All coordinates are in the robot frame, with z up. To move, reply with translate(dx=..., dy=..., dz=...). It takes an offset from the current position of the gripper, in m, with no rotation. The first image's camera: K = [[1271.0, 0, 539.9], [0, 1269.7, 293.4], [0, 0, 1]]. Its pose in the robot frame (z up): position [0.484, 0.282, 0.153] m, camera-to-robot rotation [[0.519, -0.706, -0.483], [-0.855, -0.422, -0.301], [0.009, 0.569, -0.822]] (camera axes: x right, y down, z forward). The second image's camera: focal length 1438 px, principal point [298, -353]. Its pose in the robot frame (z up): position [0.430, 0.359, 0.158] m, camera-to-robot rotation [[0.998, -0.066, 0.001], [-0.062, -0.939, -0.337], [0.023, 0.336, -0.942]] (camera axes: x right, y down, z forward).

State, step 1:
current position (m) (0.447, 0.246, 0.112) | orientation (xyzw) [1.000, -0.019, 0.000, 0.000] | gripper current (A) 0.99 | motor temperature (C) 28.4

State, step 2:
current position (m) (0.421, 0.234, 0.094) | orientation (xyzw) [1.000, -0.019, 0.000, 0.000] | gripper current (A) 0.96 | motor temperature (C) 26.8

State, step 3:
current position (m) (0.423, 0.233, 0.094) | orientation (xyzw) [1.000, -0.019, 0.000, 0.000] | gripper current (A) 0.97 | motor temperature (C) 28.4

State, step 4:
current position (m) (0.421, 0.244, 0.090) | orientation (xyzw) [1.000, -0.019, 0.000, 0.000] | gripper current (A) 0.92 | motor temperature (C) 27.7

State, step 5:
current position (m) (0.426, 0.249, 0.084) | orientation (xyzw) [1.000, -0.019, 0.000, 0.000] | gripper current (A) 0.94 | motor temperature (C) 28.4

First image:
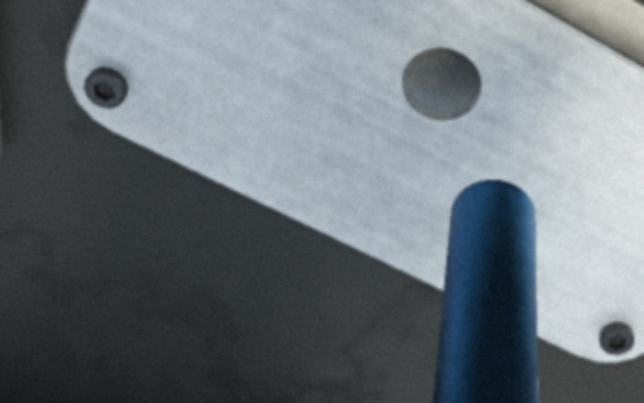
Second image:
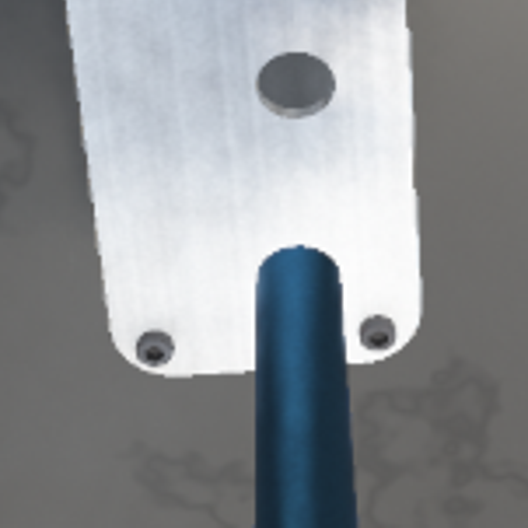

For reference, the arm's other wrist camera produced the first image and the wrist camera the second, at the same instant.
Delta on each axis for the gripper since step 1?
(-0.021, 0.003, -0.028)

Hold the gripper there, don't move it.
translate(dx=0.000, dy=0.000, dz=0.000)

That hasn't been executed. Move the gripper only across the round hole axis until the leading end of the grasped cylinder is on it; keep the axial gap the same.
translate(dx=0.001, dy=0.008, dz=0.000)
